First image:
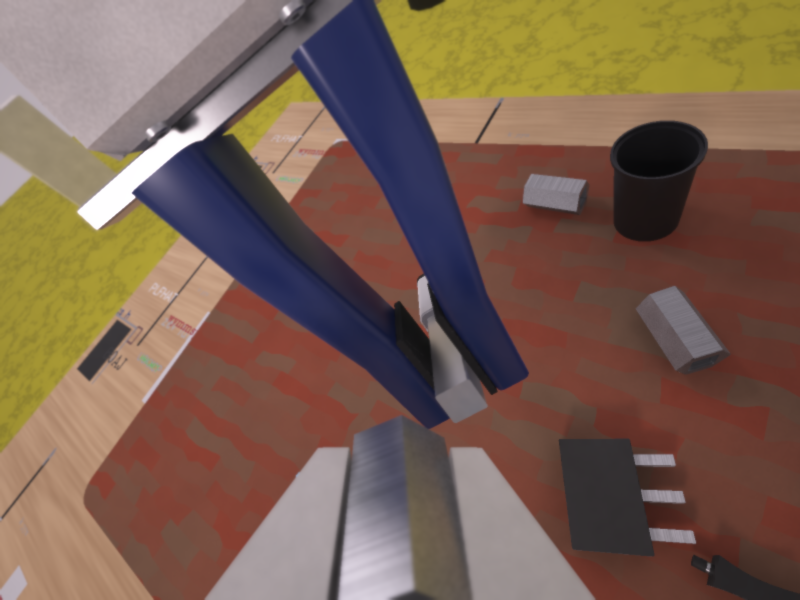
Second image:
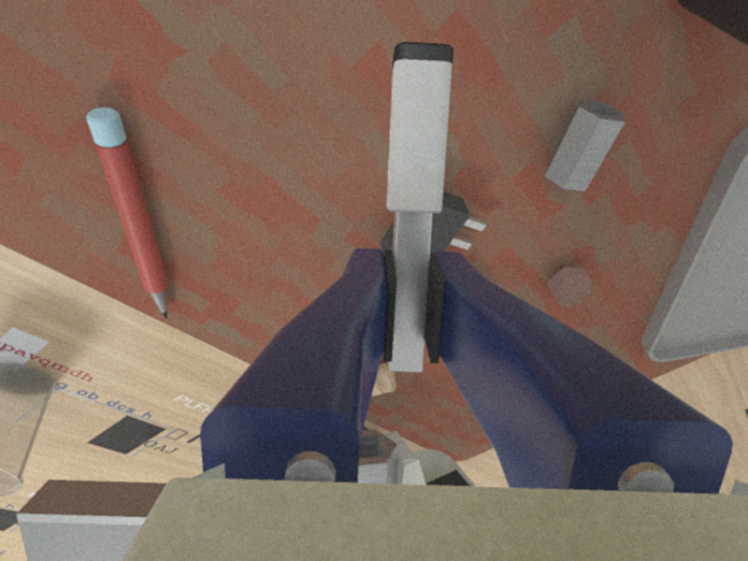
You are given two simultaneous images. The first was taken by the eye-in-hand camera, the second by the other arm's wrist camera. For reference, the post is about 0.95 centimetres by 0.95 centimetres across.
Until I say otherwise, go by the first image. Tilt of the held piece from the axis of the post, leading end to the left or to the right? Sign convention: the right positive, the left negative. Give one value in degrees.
-3.2
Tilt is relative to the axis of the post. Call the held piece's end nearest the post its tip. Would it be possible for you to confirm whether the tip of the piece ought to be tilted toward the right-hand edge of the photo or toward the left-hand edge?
It ought to be tilted toward the right-hand edge.
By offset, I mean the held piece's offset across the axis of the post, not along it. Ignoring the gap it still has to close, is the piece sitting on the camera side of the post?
Yes
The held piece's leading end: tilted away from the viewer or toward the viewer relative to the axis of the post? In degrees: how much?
0.7 degrees toward
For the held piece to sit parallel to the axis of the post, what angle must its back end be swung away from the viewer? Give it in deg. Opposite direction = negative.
-0.7
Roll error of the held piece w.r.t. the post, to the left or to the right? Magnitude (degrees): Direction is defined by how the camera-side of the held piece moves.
8.3 degrees right
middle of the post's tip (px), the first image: (461, 401)
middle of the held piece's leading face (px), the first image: (397, 455)
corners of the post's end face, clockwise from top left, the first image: (434, 397), (468, 378), (488, 406), (454, 423)
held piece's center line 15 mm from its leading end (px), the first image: (400, 525)
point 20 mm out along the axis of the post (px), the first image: (474, 464)
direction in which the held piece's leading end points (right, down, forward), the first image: [-0.04, -0.38, 0.92]
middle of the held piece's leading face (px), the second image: (363, 446)
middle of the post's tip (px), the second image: (404, 365)
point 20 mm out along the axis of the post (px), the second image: (400, 427)
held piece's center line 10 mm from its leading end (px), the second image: (363, 477)
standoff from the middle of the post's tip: 20.3 mm
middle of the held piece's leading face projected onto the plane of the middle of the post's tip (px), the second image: (366, 378)
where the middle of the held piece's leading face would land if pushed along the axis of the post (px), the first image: (399, 392)
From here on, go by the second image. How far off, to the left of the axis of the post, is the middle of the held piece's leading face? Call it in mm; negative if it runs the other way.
10.4
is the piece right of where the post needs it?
no
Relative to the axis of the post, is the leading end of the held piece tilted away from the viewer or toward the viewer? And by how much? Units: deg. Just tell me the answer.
2.3 degrees toward
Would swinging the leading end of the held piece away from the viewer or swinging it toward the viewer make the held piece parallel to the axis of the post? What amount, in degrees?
2.3 degrees away
